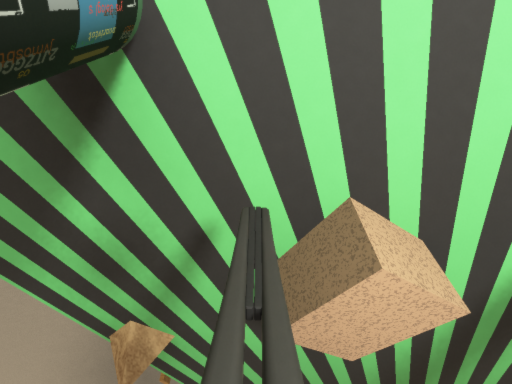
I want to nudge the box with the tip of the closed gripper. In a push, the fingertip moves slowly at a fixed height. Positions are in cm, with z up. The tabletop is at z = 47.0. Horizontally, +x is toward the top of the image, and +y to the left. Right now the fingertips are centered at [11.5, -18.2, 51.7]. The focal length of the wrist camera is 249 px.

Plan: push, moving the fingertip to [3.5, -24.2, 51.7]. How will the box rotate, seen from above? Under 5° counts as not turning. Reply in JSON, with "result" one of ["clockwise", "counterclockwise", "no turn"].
{"result": "no turn"}

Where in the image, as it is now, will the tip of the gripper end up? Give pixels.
[353, 309]
